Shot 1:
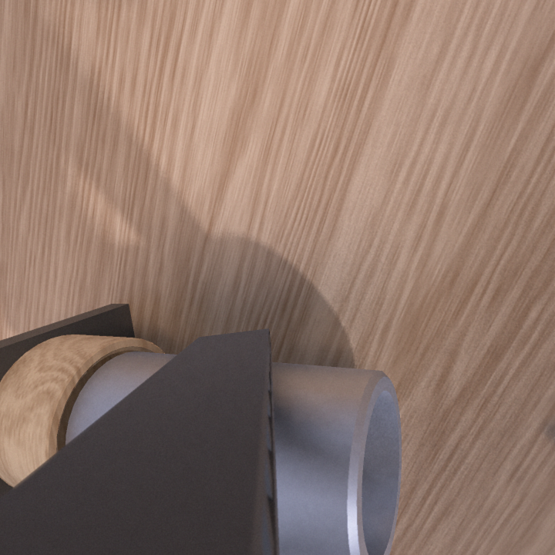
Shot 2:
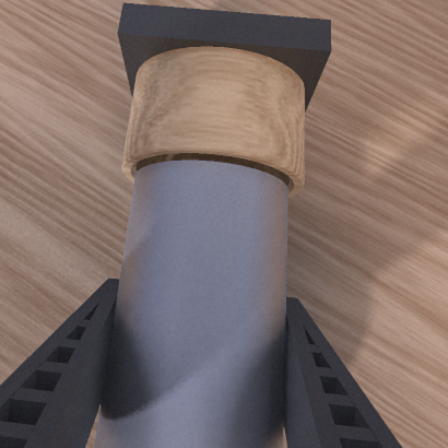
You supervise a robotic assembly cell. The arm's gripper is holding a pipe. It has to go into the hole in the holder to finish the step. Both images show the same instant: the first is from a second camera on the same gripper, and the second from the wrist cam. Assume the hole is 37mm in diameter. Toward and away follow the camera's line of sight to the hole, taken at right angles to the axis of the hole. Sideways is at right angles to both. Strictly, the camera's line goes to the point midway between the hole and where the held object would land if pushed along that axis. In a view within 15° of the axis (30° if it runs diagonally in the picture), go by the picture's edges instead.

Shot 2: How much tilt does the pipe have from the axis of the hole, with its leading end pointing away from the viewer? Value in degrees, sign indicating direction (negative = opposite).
0
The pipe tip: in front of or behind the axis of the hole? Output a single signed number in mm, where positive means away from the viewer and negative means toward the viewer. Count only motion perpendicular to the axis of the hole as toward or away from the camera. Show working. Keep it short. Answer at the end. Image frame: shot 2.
Shot 2: leading end at (211,185), hole at (211,181)
Shot 1: leading end at (129,421), hole at (126,421)
Let g be the gap along the axis, d the offset away from shot 2's camera, and s the offset to the right in shot 2
s ≈ 0.0 mm
In shot 2 it looks 1.1 mm out along the axis: 0.96 g + 0.28 d = 1.1
In shot 1 it looks 0.0 mm across the axis (down is positive): -0.6 d - 0.8 s = 0.0
Solving: g = 1.1 mm, d = 0.0 mm
Answer: 0.0
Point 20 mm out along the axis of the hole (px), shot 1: (184,432)
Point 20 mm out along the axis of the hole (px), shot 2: (204,268)
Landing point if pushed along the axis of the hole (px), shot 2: (211,181)
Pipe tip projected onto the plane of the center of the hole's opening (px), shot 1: (126,421)
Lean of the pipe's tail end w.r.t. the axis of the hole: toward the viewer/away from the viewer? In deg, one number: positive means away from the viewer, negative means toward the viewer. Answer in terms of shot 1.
0
